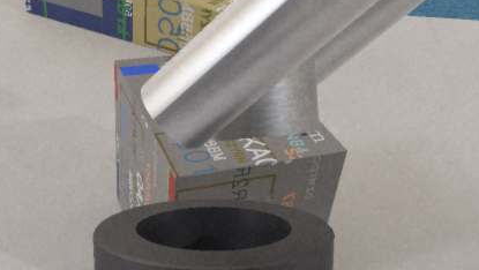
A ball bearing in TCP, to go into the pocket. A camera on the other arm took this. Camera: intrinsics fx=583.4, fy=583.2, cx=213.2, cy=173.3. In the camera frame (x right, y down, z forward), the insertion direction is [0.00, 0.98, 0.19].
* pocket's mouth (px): (213, 226)
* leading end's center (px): (242, 135)
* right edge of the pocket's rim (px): (291, 226)
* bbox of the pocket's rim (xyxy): [135, 206, 291, 250]
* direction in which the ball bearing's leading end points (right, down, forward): [0.09, 0.99, 0.10]
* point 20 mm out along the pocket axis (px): (213, 107)
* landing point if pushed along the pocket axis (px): (242, 221)
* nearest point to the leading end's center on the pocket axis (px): (213, 138)

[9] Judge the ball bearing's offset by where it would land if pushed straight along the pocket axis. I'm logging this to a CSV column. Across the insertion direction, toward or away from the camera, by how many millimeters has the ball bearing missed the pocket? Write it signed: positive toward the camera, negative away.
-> -3.0

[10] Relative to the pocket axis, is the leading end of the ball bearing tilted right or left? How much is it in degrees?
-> 5 degrees right

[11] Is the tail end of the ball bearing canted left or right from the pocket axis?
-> left

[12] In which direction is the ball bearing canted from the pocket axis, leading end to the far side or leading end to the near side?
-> near side
